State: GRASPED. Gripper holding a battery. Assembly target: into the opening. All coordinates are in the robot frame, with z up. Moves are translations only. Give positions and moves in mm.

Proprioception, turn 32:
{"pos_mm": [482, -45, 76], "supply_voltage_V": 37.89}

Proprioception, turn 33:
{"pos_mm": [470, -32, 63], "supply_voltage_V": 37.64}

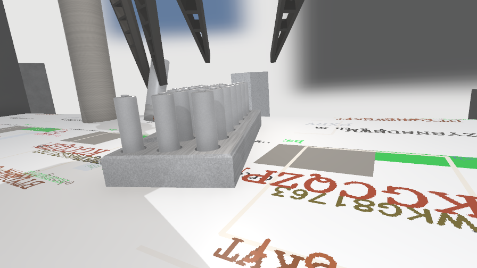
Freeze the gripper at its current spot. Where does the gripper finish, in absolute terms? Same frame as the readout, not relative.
[470, -32, 63]

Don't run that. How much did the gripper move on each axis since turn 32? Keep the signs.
[-12, 13, -13]

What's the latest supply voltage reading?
37.64 V
